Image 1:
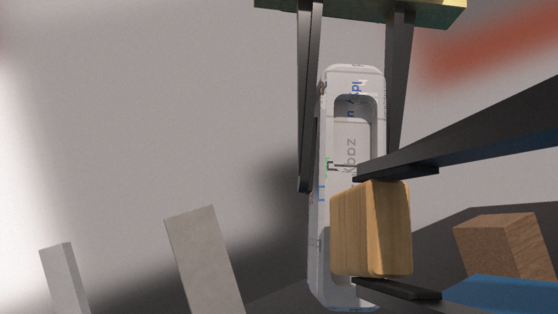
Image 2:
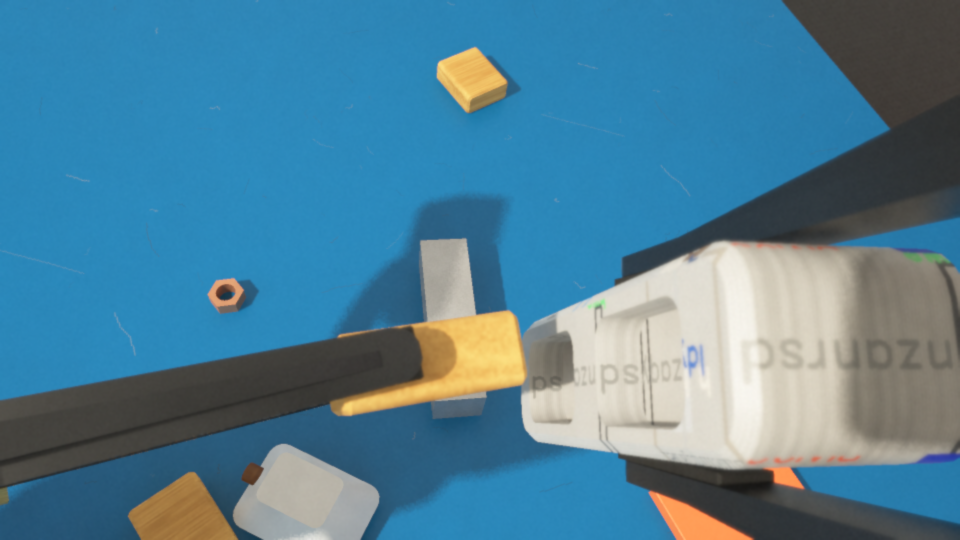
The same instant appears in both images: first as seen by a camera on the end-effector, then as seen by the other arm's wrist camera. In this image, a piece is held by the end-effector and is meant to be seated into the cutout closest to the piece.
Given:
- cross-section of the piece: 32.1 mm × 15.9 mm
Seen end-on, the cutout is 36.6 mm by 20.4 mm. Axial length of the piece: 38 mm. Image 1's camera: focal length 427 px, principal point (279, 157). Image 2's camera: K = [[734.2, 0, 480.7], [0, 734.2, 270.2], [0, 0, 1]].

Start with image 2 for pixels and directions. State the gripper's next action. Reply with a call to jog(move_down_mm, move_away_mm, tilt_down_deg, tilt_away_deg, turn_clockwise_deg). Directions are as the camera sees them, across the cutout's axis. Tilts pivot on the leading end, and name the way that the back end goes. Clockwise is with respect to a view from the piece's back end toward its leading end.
jog(6.3, 3.9, -9, 6, 0)
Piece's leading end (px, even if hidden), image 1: (347, 234)
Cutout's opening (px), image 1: (354, 244)
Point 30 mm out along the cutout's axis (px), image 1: (373, 247)
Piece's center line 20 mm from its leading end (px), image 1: (367, 231)
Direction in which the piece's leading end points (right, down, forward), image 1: [-0.23, 0.23, 0.95]
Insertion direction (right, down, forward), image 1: [-0.06, 0.16, 0.99]
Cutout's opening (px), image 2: (549, 379)
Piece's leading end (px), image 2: (500, 351)
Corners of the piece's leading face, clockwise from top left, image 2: (477, 330), (516, 314), (528, 378), (486, 384)
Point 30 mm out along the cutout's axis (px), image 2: (422, 379)
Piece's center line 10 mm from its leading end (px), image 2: (458, 358)
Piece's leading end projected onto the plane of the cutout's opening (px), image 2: (553, 352)
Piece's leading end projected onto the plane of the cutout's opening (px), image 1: (340, 233)
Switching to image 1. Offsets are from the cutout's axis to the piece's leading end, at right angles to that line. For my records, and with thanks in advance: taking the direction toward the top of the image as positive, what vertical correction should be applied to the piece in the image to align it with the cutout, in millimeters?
-4.4 mm
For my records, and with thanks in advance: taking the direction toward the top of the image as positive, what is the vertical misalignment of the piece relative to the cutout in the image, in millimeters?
+4.4 mm
